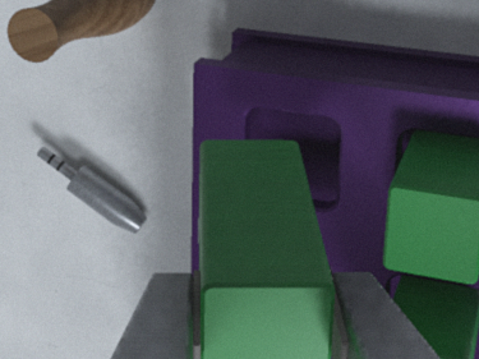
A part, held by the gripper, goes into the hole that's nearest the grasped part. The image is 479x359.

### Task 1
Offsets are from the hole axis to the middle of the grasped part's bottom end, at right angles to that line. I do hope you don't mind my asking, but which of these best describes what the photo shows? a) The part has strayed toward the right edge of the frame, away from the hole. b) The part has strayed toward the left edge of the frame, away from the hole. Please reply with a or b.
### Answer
a
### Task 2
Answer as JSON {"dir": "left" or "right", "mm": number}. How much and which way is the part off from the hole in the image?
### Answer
{"dir": "right", "mm": 1.7}
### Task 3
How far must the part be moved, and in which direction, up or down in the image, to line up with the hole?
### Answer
10.5 mm down
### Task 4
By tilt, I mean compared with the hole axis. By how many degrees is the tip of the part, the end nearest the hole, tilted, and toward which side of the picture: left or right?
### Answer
21° to the left
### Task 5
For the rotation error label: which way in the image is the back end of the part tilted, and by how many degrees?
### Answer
Right, 21°
